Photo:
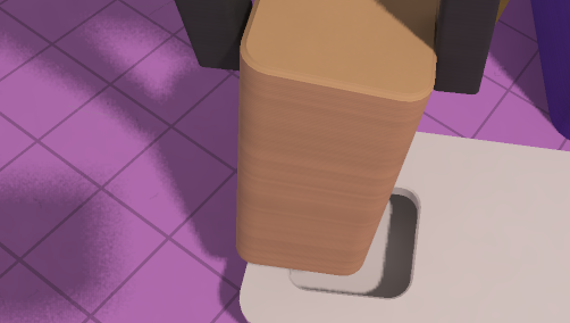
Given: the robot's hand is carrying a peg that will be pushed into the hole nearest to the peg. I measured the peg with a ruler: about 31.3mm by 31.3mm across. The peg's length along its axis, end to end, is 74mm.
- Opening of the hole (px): [356, 234]
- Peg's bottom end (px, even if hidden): [309, 213]
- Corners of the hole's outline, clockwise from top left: [309, 175], [421, 189], [408, 299], [284, 286]
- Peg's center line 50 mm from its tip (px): [333, 97]
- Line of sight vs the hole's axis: 22°
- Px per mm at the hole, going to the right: 3.7
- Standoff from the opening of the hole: 13.6 mm
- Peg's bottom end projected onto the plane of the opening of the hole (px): [311, 234]
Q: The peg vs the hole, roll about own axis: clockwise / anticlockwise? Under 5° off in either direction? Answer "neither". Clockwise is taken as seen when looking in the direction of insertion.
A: neither
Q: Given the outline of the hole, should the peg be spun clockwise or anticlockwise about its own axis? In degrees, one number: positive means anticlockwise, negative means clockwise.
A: -1
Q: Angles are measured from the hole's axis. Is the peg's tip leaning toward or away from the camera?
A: It's leaning toward the camera.
